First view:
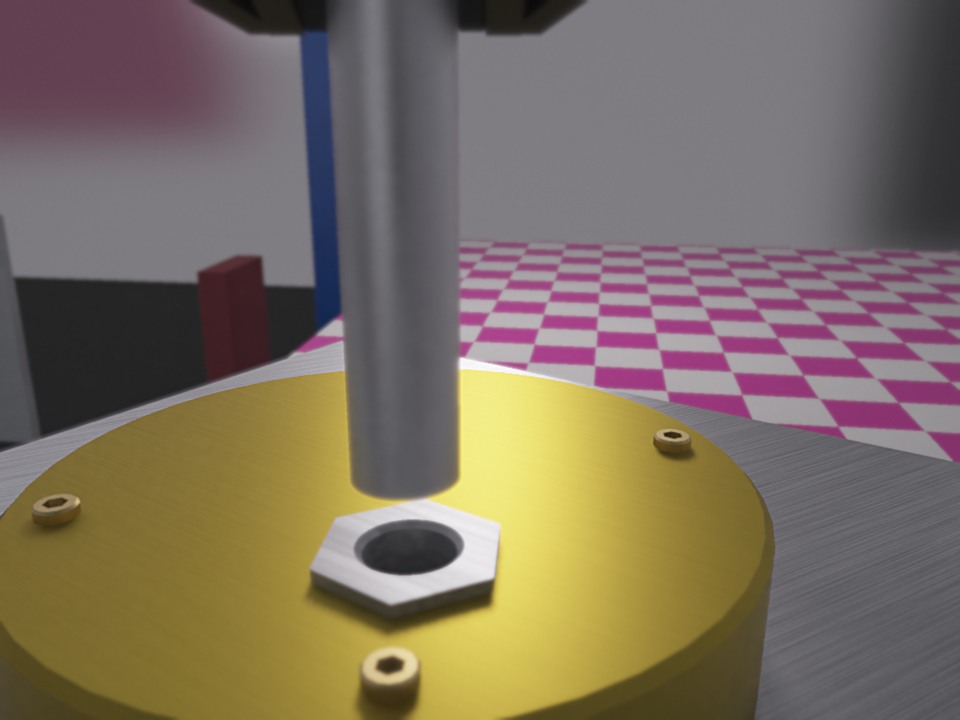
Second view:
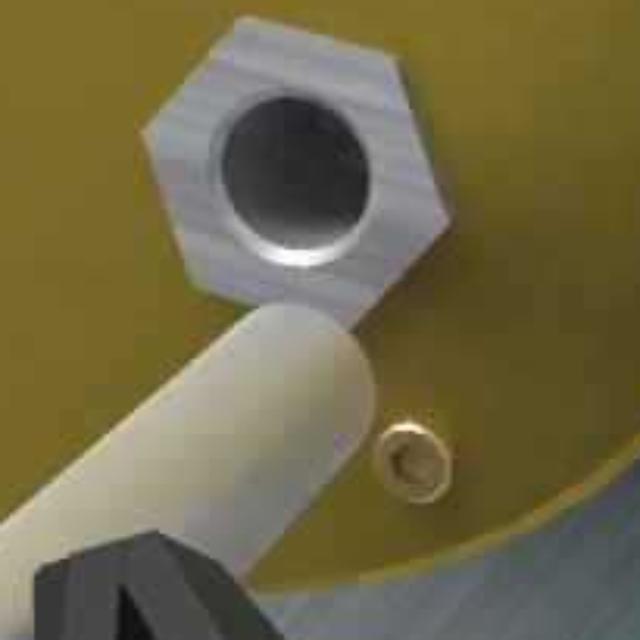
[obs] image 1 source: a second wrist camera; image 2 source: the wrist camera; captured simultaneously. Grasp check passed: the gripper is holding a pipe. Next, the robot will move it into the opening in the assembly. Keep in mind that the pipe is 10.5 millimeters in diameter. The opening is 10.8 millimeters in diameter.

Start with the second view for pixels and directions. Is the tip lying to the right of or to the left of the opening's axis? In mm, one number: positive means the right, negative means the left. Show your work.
Tip at [296, 385], opening at [290, 177]
Gap along the axis ≈ 13.6 mm
Pushed straight in, it lands at [363, 319]
Its miss has a component of 75.1 px to the right
Scale that way ≈ 14.05 px/mm
Offset = 75.1 / 14.05 = 5.3 mm
Answer: 5.3
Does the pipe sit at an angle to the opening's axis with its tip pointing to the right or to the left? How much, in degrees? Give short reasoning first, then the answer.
Tip at [296, 385]
20 mm back along its center line: [175, 504]
If it were straight, that would be at [175, 504]
The difference has a component of 0.0 px to the right
At about 17.01 px/mm, that's 0.0 / 17.01 = 0.0 mm
Its tail end leans asin(0.0 / 20) = 0° that way
Answer: 0 degrees
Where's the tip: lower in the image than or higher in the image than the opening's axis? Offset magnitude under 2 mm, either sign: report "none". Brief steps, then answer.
Tip at [296, 385], opening at [290, 177]
Gap along the axis ≈ 13.6 mm
Pushed straight in, it lands at [363, 319]
Its miss has a component of 131.7 px toward the bottom of the picture
Scale that way ≈ 14.25 px/mm
Offset = 131.7 / 14.25 = 9.2 mm
Answer: Lower
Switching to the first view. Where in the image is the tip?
[406, 475]
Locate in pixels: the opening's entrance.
[409, 545]
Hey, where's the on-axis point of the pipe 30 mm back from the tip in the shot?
[396, 152]
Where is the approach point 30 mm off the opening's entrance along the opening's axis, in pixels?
[402, 283]
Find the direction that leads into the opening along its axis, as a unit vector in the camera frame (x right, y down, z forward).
[0.00, 0.95, 0.30]
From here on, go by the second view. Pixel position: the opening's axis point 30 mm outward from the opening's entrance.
[114, 308]
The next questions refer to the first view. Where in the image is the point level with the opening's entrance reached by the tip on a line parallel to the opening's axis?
[409, 600]
